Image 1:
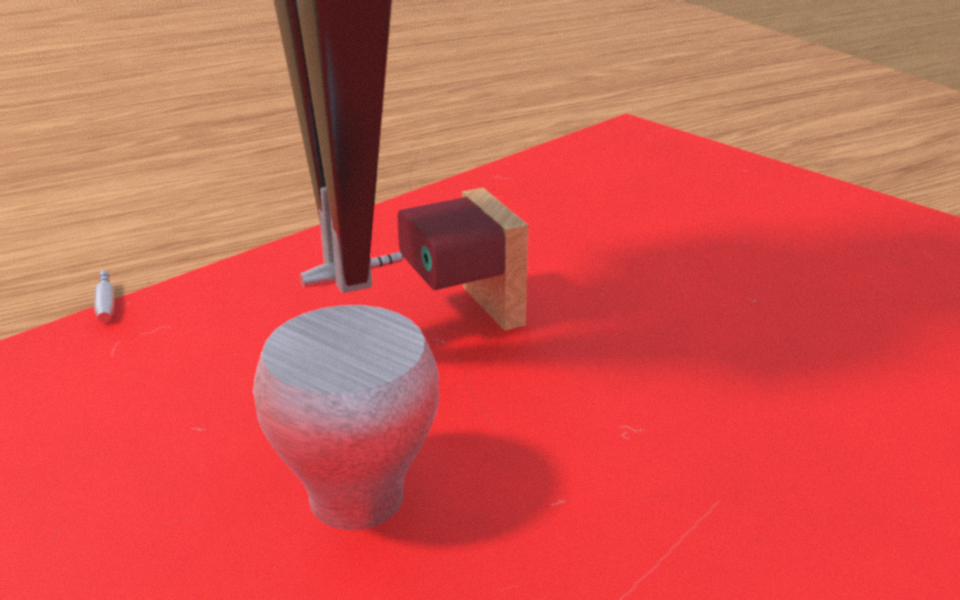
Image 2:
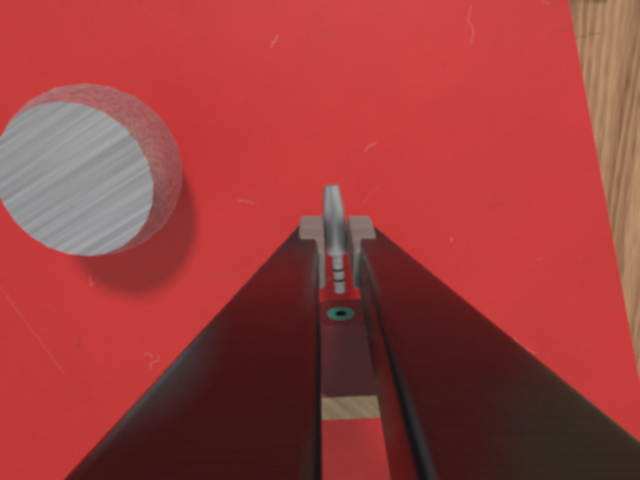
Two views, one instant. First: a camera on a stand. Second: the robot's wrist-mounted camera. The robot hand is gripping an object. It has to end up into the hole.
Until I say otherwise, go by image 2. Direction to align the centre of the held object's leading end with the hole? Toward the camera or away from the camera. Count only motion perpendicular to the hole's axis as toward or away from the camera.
Away

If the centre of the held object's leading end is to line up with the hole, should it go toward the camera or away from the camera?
Away

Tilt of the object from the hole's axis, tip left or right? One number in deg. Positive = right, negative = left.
3
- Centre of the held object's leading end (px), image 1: (401, 256)
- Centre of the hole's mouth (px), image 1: (426, 258)
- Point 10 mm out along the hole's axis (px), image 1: (399, 264)
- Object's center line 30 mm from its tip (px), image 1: (317, 277)
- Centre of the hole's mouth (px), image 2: (340, 313)
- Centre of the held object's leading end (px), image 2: (340, 292)
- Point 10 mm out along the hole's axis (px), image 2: (339, 285)
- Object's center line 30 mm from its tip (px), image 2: (332, 201)
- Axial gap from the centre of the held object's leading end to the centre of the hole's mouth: 0.9 cm
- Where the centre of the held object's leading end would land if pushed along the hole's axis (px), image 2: (341, 317)
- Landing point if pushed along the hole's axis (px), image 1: (426, 251)

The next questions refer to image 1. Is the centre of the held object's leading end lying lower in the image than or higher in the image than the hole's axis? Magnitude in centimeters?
Higher, 0.2 cm

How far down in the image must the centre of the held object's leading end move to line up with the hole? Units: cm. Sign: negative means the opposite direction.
0.2
